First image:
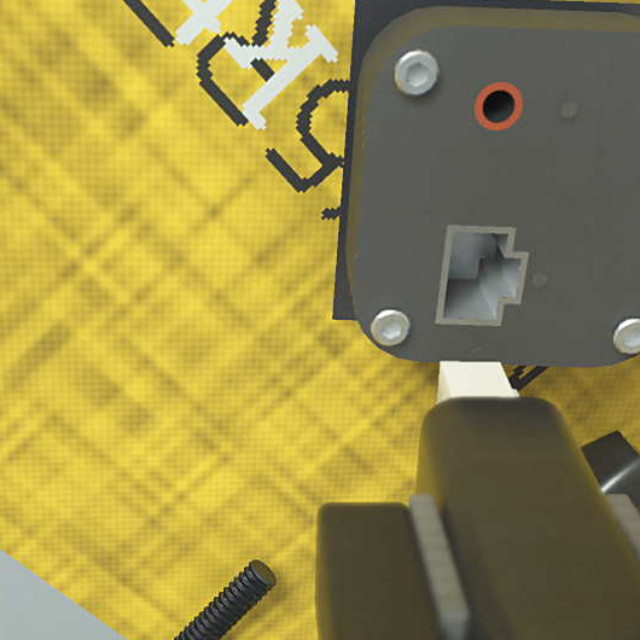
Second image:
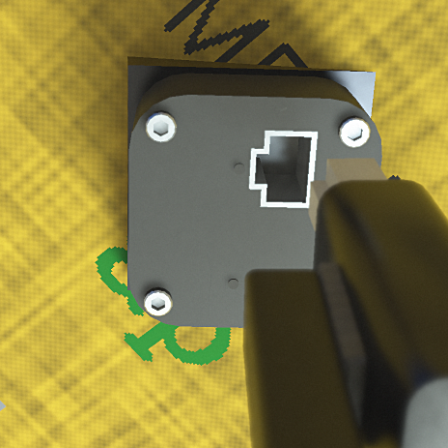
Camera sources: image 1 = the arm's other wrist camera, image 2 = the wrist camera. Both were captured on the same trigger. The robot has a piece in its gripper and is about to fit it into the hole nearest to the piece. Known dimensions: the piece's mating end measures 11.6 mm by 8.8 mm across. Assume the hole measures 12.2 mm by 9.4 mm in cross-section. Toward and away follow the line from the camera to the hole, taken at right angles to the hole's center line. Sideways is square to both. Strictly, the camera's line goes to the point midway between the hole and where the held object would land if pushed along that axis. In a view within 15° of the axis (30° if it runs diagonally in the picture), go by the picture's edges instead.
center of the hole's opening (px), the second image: [288, 169]
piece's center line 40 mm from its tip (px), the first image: [538, 624]
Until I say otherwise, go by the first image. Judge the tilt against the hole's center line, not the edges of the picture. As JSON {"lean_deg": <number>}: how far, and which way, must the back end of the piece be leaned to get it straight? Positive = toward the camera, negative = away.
{"lean_deg": -2}
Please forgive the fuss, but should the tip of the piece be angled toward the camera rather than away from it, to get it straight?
Yes
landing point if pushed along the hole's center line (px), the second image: [318, 139]
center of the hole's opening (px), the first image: [474, 276]
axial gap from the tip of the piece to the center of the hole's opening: 27 mm
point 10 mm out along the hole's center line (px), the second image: [295, 189]
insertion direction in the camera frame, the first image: [0.01, -0.49, 0.87]
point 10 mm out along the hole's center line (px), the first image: [487, 305]
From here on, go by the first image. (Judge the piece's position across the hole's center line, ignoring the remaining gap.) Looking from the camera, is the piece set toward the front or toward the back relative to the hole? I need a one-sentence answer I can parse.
It is set toward the back.
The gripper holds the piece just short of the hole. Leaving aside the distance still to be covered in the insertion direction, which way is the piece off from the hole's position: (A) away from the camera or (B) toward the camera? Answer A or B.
A
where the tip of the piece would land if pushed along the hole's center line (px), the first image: [433, 313]
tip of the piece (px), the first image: [465, 408]
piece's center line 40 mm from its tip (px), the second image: [424, 354]
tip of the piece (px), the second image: [347, 195]
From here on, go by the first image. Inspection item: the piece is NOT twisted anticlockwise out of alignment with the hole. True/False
False
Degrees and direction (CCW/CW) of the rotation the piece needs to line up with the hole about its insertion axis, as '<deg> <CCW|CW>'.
2 CW
